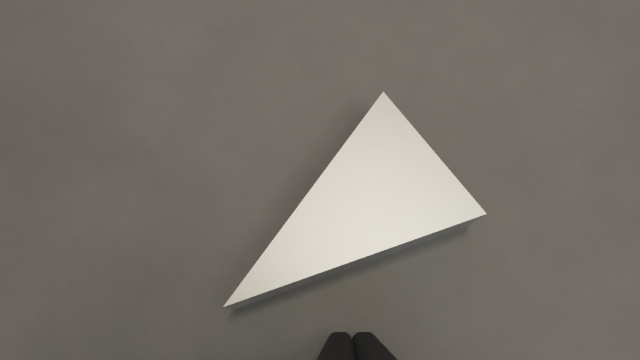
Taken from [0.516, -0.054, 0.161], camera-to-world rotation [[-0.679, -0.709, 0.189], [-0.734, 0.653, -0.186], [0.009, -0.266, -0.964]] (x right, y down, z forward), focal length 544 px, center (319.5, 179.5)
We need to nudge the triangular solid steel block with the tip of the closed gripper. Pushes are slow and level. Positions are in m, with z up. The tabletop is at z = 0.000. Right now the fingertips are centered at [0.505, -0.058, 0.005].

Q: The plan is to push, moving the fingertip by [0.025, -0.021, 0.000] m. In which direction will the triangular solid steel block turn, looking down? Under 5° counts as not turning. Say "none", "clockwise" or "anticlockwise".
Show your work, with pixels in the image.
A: The push goes from [351, 350] to [344, 232].
In the image, it goes mostly up.
The center of mass is at [364, 207].
The push's line passes left of the center of mass.
Pushing up, left of the center of mass, turns it clockwise.
Answer: clockwise
